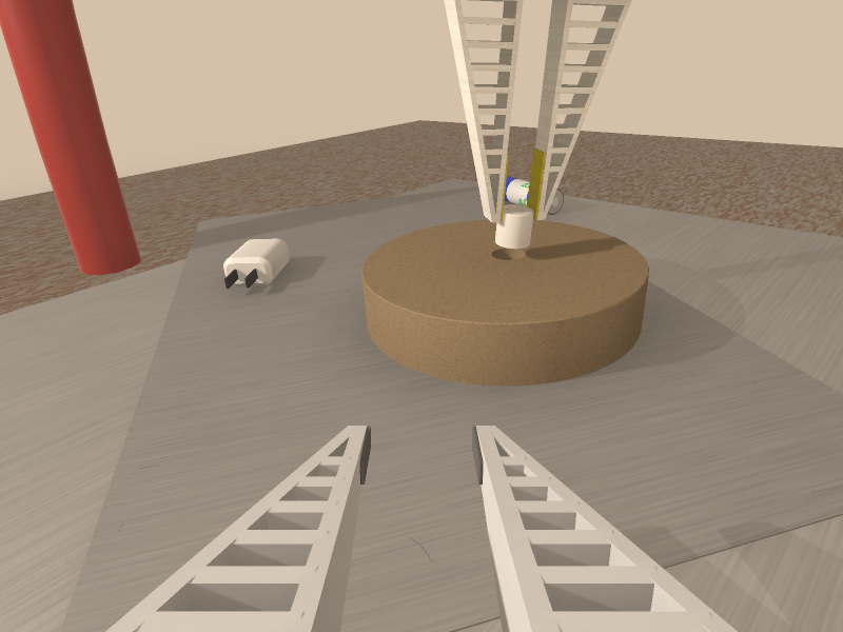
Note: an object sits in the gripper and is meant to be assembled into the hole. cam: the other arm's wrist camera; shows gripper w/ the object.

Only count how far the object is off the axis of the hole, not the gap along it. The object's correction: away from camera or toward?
Away from the camera.
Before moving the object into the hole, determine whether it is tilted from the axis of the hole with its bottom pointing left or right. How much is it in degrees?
5° left
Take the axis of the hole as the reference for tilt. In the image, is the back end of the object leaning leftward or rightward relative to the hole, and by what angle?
Rightward, 5°
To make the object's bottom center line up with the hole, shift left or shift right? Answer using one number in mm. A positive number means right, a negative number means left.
-1.9
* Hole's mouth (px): (508, 253)
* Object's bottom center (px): (512, 242)
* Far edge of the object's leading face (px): (512, 236)
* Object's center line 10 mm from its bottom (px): (514, 223)
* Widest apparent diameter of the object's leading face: 35 px
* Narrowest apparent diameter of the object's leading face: 12 px
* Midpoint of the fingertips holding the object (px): (514, 217)
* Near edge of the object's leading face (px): (512, 248)
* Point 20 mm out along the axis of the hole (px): (508, 216)
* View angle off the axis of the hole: 70°
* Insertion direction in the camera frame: [0.06, 0.89, 0.45]
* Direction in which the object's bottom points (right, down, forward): [-0.03, 0.88, 0.47]
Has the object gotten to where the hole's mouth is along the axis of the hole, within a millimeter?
No
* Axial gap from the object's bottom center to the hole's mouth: 8.4 mm
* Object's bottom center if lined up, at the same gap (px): (508, 238)
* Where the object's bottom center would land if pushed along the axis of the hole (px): (512, 258)
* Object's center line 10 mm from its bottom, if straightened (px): (512, 223)
